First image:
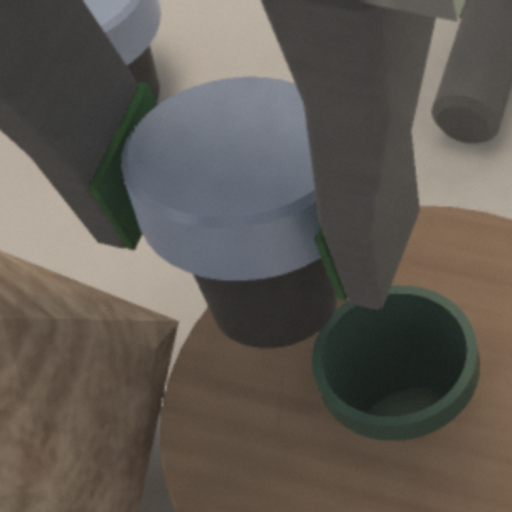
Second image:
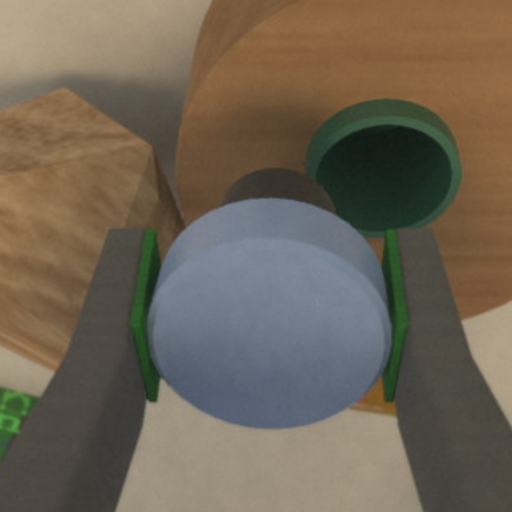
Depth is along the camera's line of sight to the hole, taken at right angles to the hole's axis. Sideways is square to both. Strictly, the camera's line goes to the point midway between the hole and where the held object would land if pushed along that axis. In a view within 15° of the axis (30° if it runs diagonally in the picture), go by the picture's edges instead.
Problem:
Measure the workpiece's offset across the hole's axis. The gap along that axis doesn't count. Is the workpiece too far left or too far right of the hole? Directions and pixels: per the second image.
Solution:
left
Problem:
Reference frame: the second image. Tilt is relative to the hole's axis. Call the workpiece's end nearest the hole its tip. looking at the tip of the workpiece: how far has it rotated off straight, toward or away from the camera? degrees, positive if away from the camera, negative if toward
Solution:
+10°
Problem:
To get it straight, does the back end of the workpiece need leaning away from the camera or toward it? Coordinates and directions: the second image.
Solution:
Away from the camera
